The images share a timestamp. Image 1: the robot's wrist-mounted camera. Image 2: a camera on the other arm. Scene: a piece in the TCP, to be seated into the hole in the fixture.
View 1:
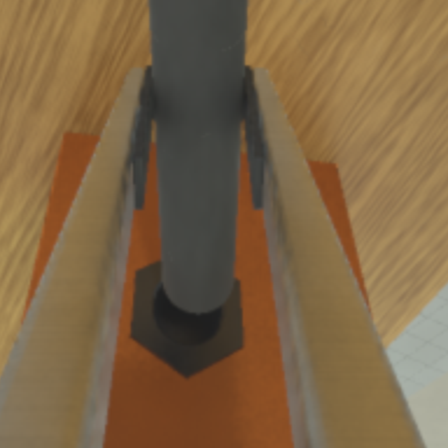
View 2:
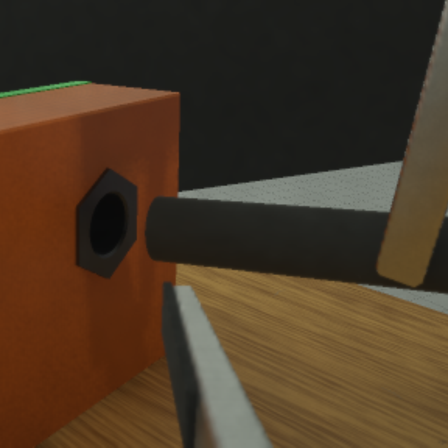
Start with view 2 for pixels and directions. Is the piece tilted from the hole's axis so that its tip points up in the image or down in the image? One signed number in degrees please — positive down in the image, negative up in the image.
7
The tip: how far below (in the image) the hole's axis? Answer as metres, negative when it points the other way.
-0.002
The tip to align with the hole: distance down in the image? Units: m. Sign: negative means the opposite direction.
0.002
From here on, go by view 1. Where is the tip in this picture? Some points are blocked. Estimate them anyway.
[198, 275]
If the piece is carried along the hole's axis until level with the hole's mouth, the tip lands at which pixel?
[187, 314]
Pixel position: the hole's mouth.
[188, 306]
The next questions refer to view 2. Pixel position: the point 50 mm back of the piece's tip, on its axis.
[339, 244]
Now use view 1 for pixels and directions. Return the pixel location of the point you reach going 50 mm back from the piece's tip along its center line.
[198, 145]
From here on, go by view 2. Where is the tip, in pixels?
[157, 228]
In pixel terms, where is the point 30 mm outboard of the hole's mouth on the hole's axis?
[198, 245]
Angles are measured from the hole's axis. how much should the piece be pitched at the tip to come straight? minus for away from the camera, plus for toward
-8°
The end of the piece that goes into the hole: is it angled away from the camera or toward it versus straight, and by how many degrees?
Toward the camera, 8°
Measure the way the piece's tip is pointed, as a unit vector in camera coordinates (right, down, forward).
[-0.88, 0.00, 0.48]
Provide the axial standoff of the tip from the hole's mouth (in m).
0.017 m
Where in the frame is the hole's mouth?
[109, 224]
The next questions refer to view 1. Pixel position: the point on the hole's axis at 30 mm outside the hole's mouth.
[207, 233]
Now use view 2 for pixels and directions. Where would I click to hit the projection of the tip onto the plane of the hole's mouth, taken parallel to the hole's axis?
[110, 217]
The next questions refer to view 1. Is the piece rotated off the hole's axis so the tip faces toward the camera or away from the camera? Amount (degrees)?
away, 6°
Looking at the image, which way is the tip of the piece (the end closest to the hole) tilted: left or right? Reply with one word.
right
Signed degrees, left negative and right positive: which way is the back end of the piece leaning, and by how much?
-8°
